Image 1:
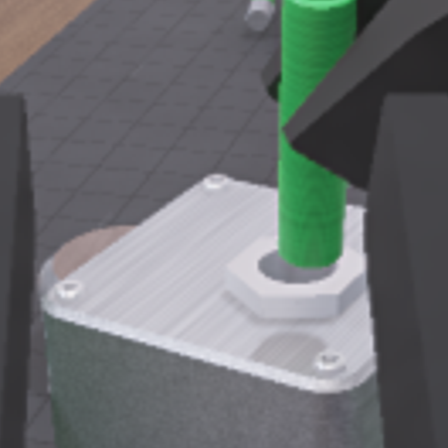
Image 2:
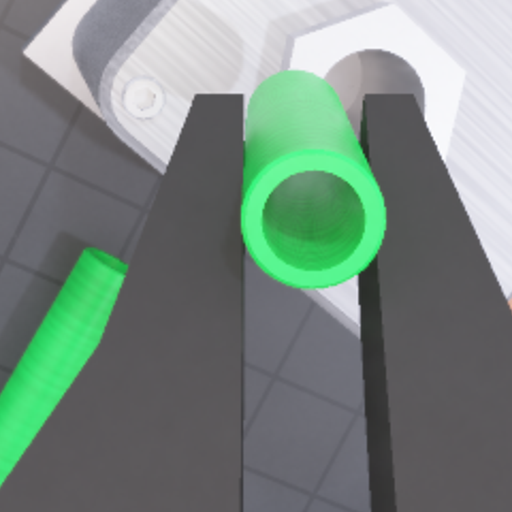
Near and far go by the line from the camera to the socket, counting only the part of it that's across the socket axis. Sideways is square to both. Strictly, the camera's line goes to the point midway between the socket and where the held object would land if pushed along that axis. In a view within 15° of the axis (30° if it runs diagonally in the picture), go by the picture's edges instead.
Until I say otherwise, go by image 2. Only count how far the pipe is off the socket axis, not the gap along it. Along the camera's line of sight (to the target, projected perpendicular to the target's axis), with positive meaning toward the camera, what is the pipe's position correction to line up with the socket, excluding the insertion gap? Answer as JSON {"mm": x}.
{"mm": -9.8}
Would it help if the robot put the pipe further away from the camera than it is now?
Yes
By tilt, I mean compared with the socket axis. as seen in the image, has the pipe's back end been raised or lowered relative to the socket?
it's been lowered.
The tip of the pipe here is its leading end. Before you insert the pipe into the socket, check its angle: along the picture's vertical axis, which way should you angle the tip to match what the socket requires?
Down
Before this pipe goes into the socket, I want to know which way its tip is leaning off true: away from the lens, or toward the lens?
Away from the lens
